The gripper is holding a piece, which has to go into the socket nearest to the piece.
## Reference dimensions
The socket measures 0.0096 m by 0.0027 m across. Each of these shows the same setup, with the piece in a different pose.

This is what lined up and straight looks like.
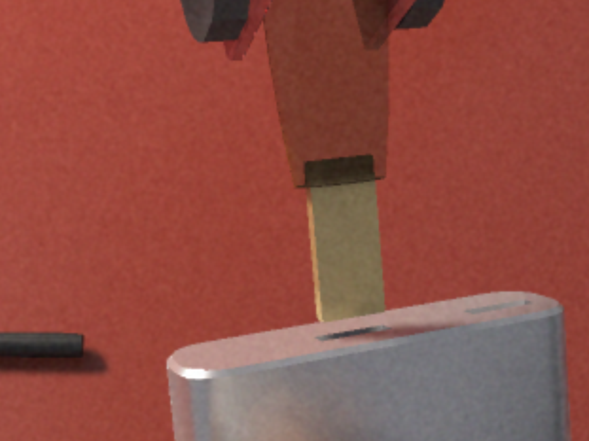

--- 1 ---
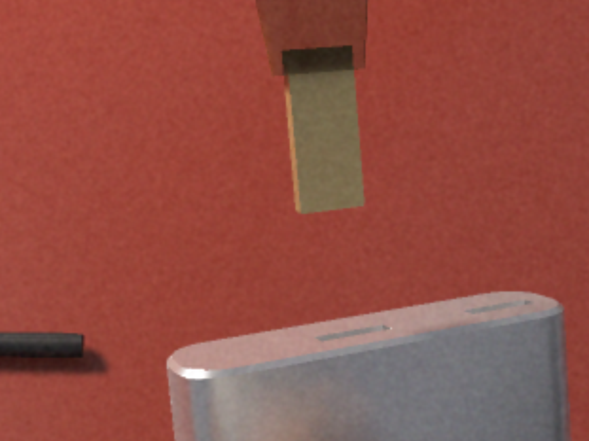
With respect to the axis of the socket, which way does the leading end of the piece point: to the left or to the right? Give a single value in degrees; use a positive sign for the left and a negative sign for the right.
0
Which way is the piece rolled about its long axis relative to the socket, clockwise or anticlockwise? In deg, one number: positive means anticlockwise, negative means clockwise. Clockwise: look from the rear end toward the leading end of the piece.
0
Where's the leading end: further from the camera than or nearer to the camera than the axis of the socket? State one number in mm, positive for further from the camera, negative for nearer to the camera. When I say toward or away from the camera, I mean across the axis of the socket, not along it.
1
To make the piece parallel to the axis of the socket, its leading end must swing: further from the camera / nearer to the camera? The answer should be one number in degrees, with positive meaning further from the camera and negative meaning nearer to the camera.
0

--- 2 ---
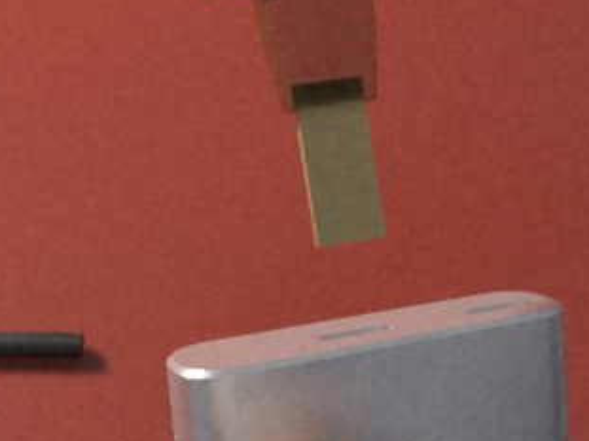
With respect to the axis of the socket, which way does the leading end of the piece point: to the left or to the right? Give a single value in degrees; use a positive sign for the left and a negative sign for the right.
-4
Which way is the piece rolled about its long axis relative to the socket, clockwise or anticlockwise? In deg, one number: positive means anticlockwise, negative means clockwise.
-9
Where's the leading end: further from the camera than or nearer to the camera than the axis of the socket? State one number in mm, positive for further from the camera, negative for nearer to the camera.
-2
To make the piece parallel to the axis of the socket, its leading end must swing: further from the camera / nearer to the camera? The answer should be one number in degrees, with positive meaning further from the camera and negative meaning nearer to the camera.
7

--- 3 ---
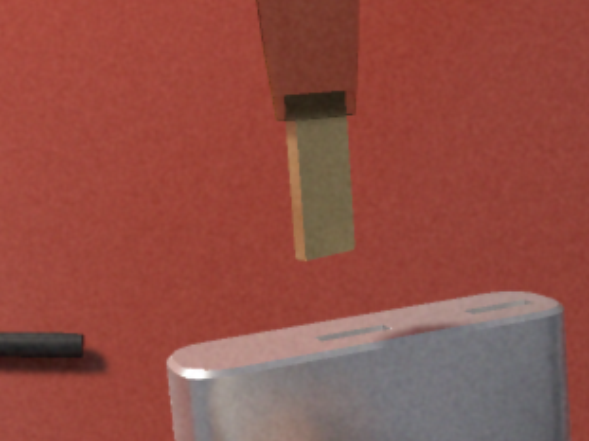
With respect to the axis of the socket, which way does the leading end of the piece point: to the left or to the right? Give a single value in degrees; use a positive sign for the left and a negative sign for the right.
1
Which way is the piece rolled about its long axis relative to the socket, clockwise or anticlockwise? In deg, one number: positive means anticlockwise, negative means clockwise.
23
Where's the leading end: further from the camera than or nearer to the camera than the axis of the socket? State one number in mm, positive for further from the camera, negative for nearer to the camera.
-1
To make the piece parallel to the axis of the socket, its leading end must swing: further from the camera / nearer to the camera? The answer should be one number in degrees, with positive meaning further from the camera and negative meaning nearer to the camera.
0

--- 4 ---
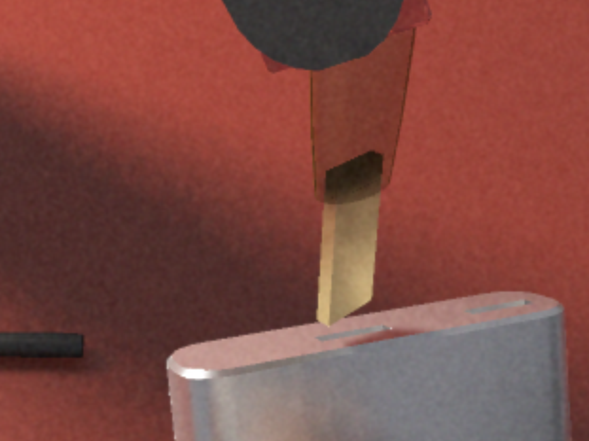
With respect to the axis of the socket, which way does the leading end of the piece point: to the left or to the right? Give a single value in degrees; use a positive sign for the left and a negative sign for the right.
8
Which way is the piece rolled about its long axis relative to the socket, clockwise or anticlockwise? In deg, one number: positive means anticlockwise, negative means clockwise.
29
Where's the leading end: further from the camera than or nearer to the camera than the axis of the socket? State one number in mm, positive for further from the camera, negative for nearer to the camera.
-2
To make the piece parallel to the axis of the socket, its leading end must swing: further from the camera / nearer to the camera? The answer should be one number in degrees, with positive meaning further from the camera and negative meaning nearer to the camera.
-19
